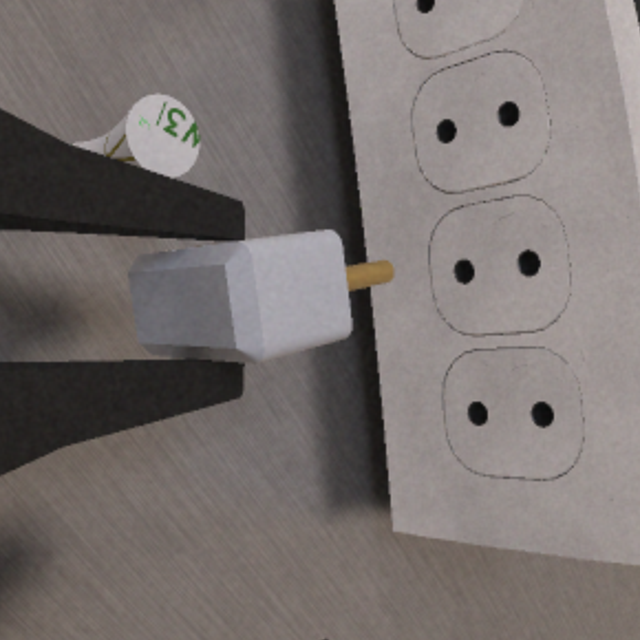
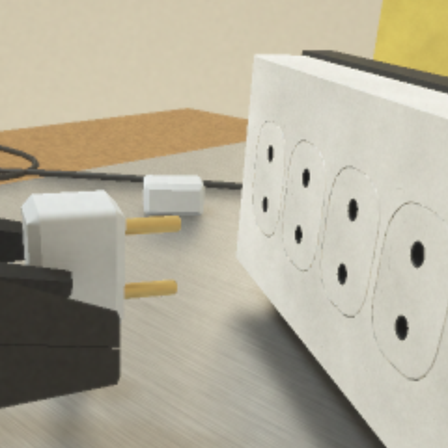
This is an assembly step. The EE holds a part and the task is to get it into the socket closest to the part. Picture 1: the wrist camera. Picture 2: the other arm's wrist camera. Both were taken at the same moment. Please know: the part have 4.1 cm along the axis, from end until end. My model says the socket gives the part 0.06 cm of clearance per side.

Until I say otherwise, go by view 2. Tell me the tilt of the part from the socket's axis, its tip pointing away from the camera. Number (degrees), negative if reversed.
4.7
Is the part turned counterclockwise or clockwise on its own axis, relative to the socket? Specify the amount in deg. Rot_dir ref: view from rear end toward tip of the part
clockwise, 3.8°
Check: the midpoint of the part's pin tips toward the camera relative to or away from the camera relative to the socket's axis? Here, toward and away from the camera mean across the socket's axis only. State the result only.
away
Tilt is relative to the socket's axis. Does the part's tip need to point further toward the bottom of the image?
Yes
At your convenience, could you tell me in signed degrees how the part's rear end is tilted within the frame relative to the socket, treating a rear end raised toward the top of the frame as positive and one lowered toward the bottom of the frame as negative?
-2.3°
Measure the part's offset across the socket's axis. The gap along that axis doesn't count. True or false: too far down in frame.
True
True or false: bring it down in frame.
False
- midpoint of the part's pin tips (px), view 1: x=350, y=272
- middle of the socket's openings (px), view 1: x=495, y=267
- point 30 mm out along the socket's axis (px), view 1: x=420, y=272
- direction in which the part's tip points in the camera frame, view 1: [0.75, -0.17, 0.64]
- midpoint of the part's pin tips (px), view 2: x=177, y=256
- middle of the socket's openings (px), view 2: x=347, y=242
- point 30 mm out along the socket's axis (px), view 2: x=245, y=246
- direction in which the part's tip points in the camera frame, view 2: [0.97, -0.11, 0.23]
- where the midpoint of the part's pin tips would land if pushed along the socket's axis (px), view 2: x=344, y=250
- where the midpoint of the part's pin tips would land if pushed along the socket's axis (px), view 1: x=486, y=264
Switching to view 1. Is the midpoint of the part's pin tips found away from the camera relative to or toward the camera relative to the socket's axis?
away
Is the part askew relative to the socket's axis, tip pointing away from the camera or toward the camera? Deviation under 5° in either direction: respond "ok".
ok
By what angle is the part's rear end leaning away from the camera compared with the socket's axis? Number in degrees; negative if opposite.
0.3
